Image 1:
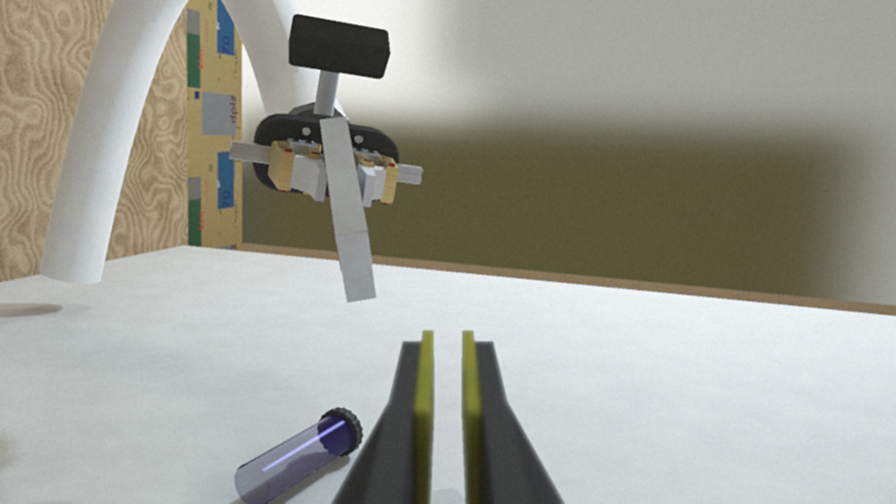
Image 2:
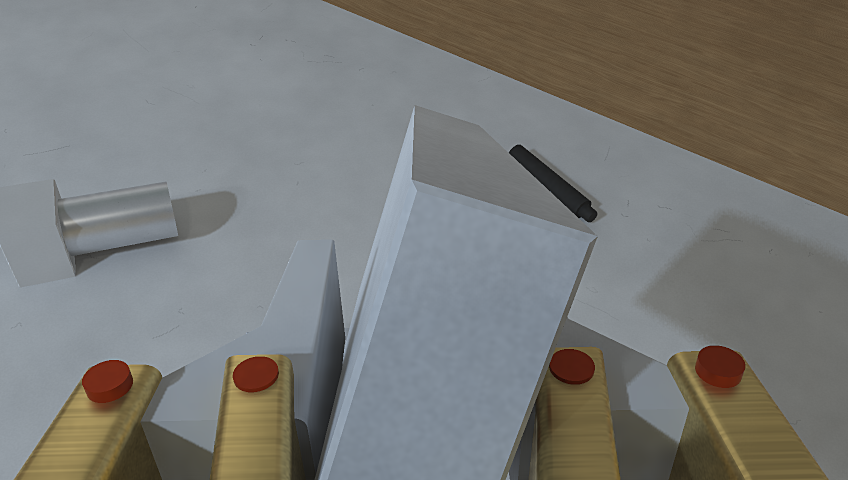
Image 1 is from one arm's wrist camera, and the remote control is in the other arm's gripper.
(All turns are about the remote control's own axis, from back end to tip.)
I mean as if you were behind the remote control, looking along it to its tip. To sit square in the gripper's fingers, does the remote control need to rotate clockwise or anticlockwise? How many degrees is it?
19 degrees anticlockwise
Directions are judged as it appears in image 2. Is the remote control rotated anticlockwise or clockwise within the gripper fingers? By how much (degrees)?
19 degrees clockwise
